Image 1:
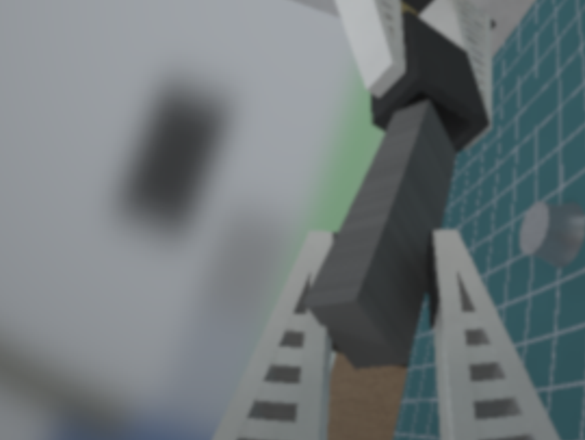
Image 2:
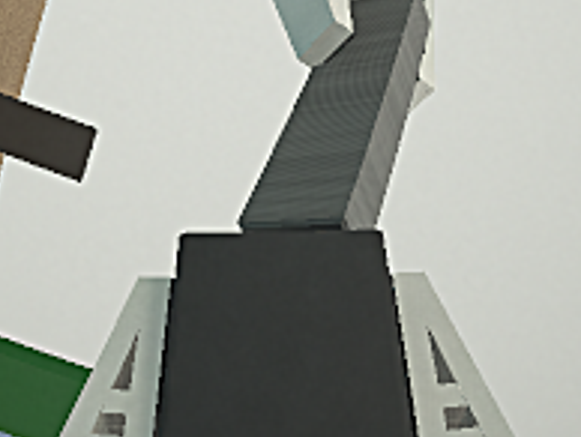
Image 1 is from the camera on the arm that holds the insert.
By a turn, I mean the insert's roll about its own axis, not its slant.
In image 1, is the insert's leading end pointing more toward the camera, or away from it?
away
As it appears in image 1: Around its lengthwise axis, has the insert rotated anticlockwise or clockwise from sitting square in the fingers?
anticlockwise
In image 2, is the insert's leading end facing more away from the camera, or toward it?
toward
